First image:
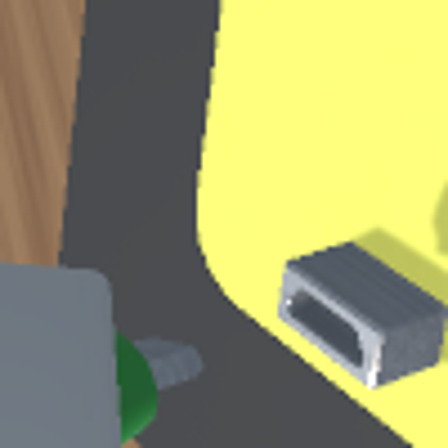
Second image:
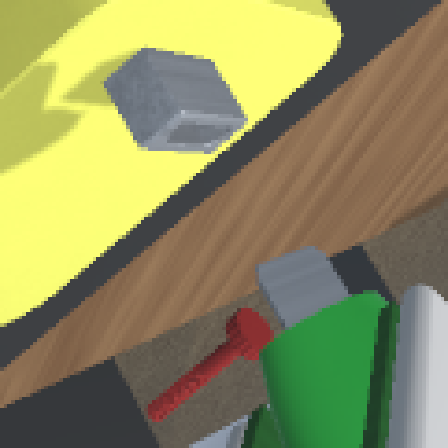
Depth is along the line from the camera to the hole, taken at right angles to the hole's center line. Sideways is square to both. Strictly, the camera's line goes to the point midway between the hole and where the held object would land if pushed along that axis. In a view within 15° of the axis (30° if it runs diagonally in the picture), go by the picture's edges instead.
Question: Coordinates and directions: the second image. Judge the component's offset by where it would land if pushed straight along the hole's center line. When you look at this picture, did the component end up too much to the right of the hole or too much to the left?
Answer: right
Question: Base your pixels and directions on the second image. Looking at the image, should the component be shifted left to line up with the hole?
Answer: Yes
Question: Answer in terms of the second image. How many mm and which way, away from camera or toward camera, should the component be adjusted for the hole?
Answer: 2 mm toward the camera.
